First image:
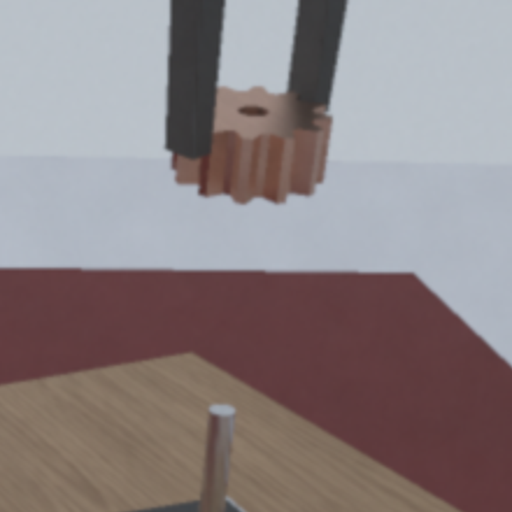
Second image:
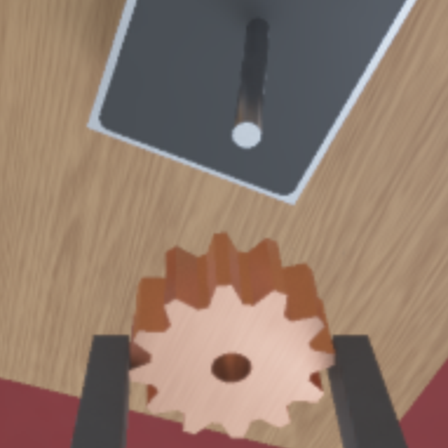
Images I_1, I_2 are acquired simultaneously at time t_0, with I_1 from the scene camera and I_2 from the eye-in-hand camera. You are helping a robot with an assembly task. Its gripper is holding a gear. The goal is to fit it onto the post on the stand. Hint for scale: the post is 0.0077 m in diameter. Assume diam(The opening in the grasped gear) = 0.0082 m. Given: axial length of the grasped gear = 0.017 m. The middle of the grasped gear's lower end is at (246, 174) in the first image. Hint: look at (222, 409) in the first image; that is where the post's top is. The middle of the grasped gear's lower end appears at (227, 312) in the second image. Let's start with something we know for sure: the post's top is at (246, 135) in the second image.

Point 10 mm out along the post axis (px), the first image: (225, 377)
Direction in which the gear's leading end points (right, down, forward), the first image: [-0.01, 0.83, 0.56]
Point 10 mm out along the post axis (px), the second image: (244, 156)
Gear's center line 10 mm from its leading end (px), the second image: (229, 343)
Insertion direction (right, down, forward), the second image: [0.11, -0.71, 0.69]
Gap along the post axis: 68.9 mm
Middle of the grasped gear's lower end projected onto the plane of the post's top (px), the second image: (246, 135)
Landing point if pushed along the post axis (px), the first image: (222, 409)
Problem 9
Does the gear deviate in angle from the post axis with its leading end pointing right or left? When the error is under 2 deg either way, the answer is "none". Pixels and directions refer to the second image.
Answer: Left
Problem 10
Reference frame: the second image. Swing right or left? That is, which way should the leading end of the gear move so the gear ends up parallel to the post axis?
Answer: Right
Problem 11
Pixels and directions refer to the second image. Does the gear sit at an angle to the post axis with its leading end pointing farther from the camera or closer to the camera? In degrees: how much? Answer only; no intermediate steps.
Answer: 6 deg farther
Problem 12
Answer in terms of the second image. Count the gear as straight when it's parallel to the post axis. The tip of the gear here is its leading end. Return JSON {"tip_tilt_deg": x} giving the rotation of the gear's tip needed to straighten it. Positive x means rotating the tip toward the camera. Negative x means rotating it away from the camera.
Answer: {"tip_tilt_deg": 6}
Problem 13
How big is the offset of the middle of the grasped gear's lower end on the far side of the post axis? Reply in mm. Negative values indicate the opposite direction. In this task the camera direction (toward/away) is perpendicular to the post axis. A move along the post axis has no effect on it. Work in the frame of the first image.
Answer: 0.1
